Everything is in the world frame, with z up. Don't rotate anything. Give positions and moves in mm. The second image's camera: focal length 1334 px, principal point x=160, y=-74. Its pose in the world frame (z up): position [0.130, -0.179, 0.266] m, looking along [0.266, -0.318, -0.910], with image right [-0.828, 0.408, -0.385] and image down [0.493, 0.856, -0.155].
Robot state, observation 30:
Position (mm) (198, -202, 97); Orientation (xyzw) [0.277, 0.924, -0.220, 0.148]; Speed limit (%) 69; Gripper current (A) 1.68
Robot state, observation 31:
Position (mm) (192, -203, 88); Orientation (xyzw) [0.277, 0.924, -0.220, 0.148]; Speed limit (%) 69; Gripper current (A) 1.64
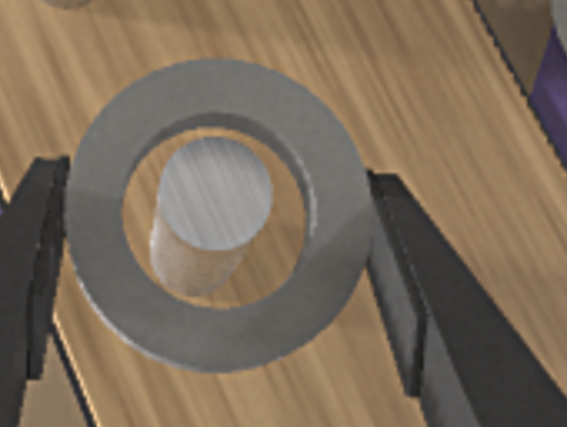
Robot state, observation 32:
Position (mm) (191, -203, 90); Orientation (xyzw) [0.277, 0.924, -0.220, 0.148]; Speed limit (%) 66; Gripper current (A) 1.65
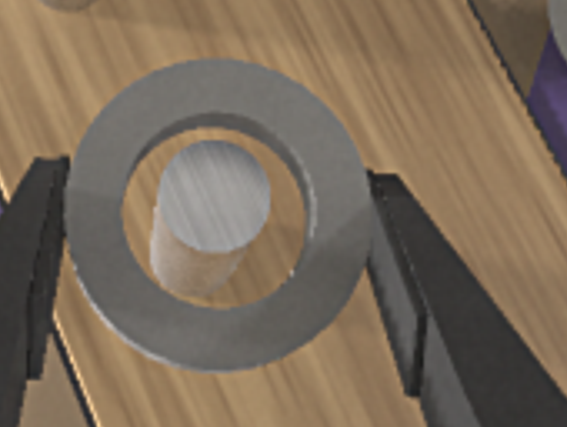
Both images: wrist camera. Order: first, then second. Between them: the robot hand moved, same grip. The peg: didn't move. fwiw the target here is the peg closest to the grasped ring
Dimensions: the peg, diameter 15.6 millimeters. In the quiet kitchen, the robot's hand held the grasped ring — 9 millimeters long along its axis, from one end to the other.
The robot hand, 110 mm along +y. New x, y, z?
(191, -93, 90)
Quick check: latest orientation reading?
[0.277, 0.924, -0.220, 0.148]
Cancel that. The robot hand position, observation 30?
(198, -202, 97)
